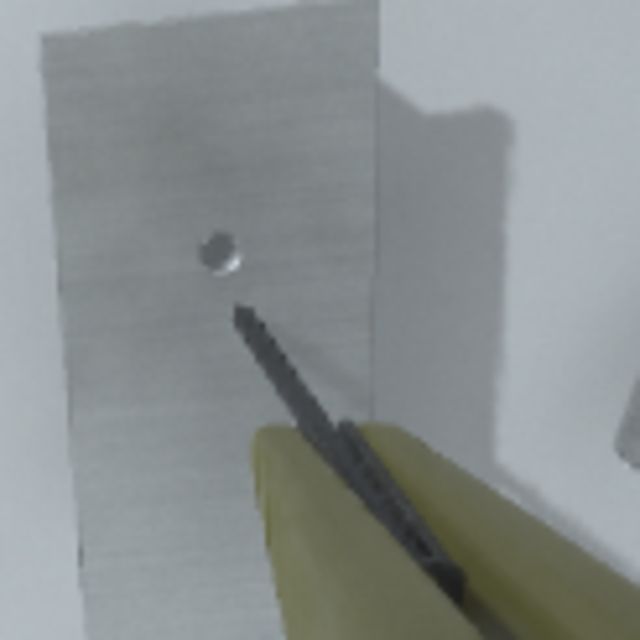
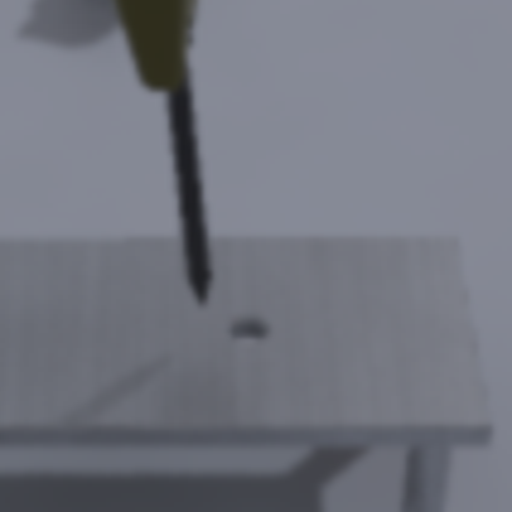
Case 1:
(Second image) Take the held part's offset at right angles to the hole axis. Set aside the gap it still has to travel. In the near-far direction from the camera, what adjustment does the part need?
Move it farther from the camera.
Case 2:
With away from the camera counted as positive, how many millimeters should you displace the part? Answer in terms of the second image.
1.2 mm
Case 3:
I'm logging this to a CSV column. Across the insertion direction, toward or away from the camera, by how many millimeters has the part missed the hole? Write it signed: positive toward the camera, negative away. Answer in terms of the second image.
1.2
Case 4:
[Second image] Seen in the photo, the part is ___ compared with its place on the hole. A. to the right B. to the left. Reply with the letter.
B
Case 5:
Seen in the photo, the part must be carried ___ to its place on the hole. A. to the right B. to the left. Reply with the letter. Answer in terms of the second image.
A
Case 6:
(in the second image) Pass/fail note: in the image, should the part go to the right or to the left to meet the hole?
To the right
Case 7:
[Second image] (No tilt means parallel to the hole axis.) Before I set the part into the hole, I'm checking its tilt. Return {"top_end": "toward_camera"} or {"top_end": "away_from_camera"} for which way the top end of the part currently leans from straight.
{"top_end": "toward_camera"}
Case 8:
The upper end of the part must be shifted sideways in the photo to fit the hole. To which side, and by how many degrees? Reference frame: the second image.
Right, 5.9°
